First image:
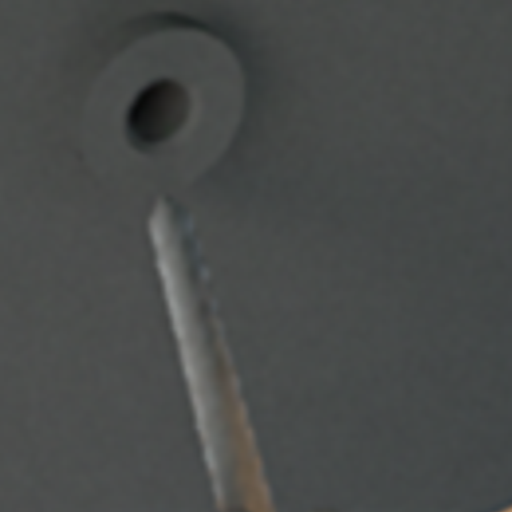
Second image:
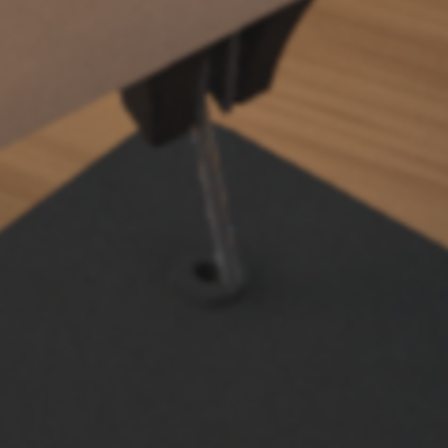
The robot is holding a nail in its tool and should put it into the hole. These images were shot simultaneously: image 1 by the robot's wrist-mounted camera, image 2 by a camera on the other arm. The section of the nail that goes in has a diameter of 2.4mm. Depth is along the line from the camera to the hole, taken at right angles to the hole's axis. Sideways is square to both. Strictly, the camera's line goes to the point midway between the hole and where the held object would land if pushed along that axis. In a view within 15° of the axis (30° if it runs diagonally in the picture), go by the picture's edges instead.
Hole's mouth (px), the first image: (162, 115)
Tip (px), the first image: (163, 196)
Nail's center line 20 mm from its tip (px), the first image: (206, 359)
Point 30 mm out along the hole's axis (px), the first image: (395, 367)
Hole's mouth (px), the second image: (209, 269)
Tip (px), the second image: (233, 293)
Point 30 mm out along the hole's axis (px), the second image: (236, 100)
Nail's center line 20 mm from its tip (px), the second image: (215, 197)
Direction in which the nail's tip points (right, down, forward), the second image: [0.27, 0.64, 0.72]
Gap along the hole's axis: 0.2 mm
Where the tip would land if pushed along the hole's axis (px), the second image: (233, 294)
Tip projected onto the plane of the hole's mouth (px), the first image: (162, 195)

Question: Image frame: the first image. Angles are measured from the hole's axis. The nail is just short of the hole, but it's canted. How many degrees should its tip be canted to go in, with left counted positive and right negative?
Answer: +10°

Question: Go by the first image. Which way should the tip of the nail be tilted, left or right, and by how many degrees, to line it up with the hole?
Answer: Left, 10 degrees

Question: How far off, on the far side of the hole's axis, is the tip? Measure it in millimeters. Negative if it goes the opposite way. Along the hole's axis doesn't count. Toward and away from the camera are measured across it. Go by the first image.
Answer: +4.3

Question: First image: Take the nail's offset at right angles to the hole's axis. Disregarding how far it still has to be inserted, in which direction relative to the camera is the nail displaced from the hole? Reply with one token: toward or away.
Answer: away

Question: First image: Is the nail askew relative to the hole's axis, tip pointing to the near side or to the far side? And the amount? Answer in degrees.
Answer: Far side, 11°

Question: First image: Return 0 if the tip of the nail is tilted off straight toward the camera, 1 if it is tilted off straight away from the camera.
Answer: 1

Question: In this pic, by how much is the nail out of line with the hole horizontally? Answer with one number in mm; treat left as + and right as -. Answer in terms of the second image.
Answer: -3.7 mm
